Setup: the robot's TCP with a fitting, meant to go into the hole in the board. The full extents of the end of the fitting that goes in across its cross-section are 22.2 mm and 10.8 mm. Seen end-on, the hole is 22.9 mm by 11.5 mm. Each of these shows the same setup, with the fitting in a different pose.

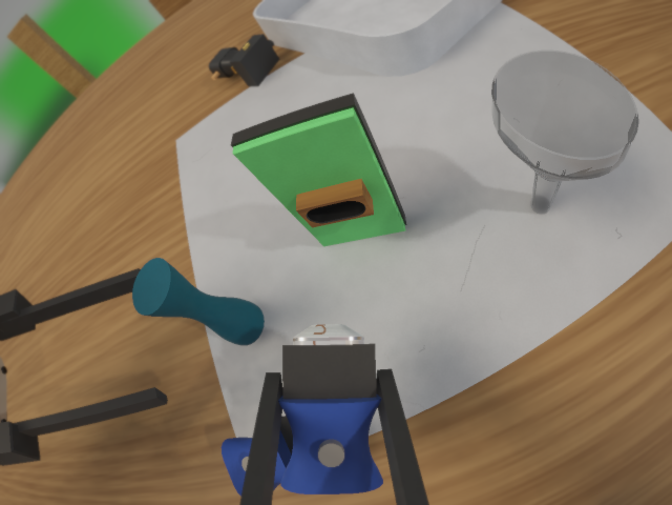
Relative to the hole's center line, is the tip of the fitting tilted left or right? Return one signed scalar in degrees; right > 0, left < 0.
0.8

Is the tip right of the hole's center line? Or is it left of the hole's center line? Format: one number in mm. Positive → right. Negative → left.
-3.8

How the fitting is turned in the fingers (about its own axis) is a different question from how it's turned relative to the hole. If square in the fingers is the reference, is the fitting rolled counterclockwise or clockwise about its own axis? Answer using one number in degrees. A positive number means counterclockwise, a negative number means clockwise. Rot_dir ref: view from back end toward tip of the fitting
0.0

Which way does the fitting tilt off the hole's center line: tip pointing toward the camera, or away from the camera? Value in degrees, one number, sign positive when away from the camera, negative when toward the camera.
-8.3

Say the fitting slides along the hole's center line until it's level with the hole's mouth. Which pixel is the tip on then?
(325, 202)

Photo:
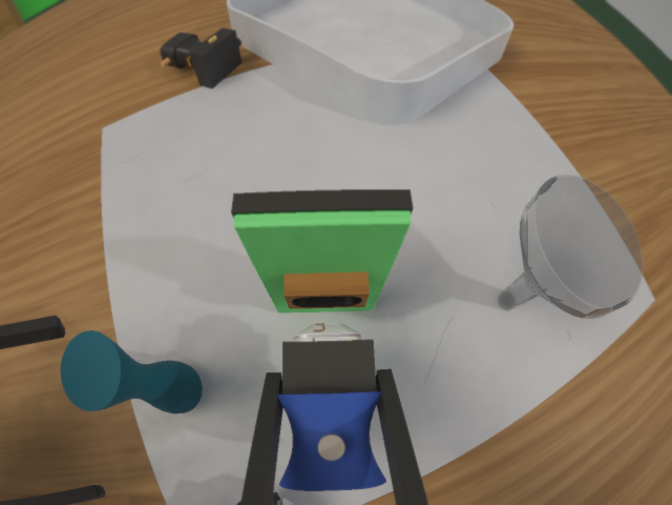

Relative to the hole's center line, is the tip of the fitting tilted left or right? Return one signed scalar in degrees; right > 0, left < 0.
0.0

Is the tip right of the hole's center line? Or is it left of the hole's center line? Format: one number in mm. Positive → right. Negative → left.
0.0

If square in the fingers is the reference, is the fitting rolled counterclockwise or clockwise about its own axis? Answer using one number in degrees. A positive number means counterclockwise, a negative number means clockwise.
0.0

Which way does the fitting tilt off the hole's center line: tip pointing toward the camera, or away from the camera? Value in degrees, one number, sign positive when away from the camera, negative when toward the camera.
0.0

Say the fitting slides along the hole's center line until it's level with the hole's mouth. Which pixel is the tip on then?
(326, 302)

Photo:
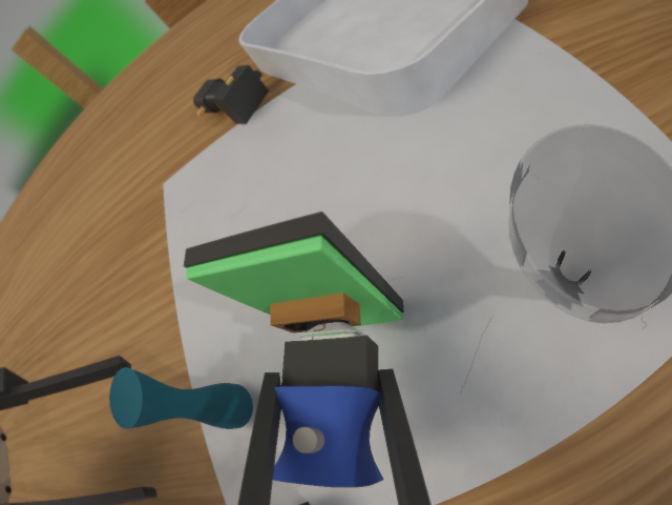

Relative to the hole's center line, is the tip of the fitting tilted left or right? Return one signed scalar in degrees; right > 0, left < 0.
3.9

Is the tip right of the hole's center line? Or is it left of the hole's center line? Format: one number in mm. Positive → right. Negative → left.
5.4

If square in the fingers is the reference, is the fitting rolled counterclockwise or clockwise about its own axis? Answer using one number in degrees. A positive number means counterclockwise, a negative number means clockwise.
22.4

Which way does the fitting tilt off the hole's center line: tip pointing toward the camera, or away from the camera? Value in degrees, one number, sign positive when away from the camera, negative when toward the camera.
5.8

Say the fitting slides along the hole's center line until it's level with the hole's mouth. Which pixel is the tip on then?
(332, 323)

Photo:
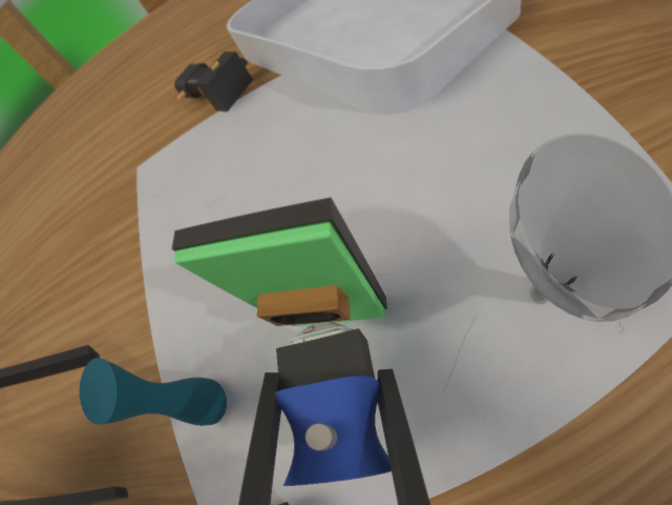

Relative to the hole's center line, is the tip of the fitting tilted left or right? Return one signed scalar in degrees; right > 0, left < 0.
-5.7

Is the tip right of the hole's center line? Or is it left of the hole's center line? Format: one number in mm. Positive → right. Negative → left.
5.1

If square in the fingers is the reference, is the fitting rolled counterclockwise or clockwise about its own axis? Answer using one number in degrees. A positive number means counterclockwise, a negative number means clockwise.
17.8

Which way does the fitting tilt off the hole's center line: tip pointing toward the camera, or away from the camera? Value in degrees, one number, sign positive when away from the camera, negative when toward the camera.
11.4

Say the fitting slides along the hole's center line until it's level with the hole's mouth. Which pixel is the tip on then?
(319, 321)

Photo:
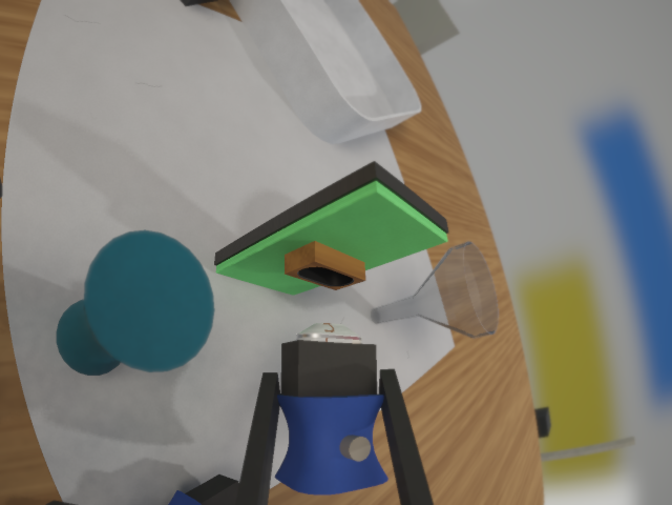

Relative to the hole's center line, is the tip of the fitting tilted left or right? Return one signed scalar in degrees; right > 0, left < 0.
1.7

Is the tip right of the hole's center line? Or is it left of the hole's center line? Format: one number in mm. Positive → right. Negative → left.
0.5

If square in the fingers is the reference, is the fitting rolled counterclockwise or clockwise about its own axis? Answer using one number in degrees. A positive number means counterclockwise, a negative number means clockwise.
-30.4

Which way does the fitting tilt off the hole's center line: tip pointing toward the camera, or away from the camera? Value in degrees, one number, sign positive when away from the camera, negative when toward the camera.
-3.5

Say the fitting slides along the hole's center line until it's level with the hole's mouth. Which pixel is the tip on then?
(327, 270)

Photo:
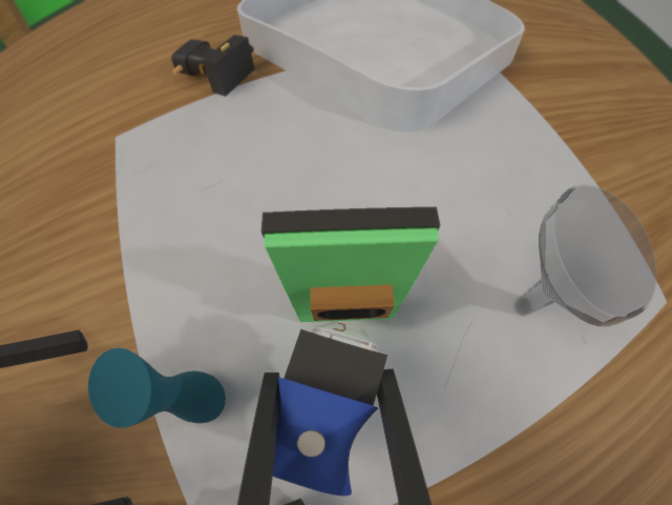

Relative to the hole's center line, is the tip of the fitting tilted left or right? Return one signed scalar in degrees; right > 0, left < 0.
19.0

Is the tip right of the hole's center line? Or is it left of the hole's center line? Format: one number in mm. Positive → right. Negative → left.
-1.2

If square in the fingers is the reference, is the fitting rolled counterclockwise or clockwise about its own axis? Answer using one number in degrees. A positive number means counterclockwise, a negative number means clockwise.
-0.1

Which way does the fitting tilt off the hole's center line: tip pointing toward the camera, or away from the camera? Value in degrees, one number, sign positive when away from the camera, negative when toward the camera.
1.9

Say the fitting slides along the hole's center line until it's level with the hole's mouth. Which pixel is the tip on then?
(348, 312)

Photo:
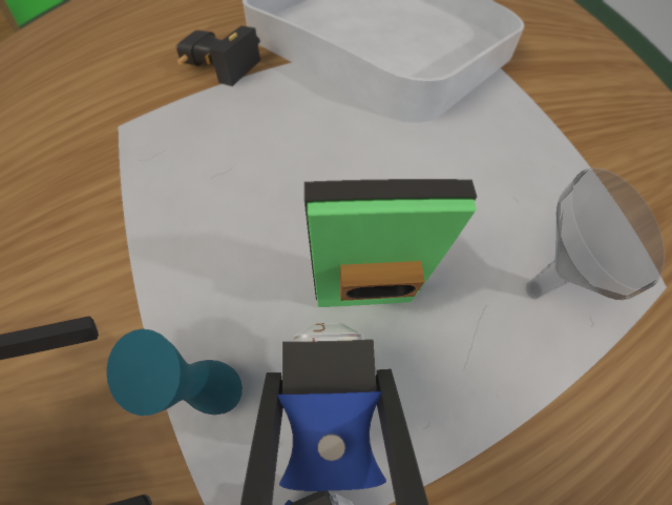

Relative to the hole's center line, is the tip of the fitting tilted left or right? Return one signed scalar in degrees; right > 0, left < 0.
1.2

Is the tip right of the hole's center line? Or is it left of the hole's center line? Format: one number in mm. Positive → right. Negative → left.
-18.3

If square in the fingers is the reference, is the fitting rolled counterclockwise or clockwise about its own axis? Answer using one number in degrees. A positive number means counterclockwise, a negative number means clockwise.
0.0

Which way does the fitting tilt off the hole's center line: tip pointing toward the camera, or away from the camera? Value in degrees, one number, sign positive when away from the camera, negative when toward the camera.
-0.2

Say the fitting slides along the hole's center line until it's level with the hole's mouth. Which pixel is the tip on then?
(325, 295)
